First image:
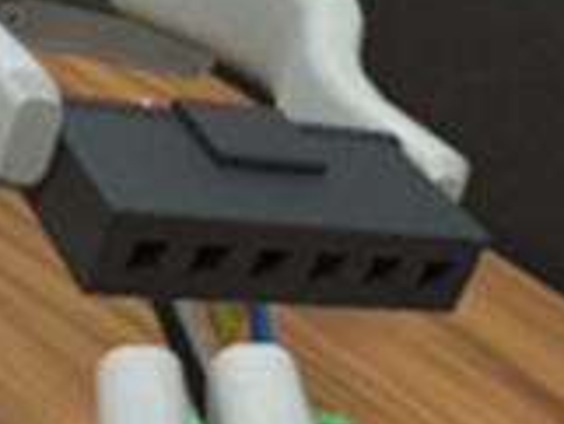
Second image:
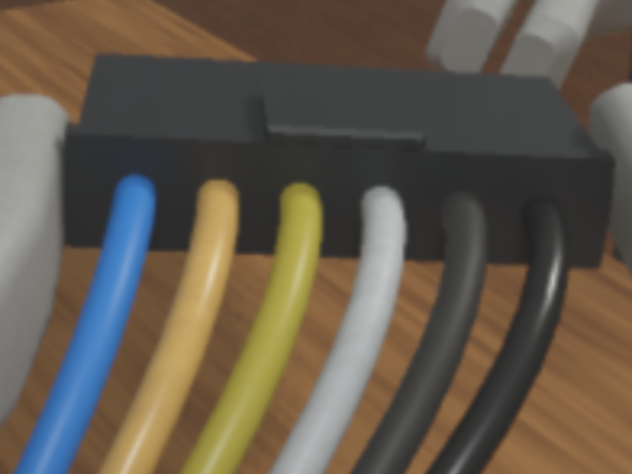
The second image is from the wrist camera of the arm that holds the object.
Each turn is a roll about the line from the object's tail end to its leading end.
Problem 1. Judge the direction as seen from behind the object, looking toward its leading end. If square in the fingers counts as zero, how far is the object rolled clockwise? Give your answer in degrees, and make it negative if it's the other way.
4
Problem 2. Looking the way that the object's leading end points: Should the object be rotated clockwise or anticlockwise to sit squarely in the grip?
Anticlockwise
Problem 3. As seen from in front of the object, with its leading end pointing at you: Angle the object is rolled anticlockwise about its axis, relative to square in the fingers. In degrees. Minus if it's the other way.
4
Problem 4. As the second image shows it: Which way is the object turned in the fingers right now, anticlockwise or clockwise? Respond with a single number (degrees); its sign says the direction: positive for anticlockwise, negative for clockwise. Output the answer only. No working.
-4
